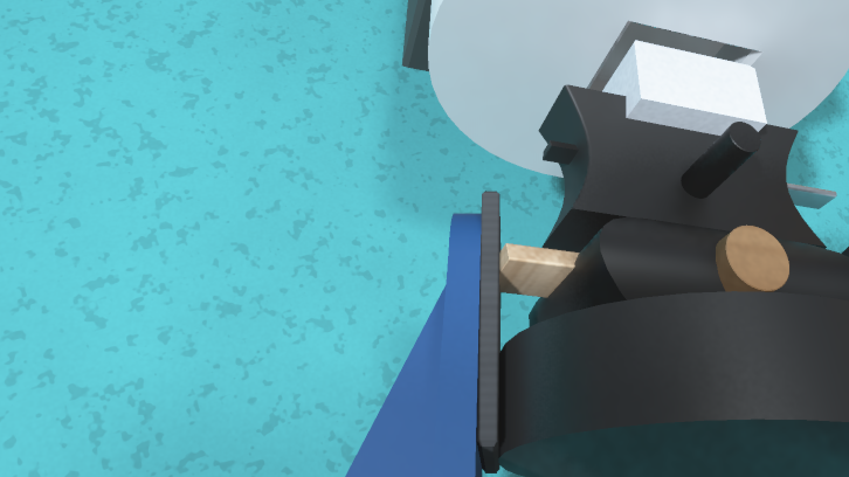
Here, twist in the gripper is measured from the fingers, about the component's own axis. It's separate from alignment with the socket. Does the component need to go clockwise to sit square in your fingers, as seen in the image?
No
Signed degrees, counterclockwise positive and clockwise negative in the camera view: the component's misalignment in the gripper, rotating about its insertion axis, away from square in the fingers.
-17°
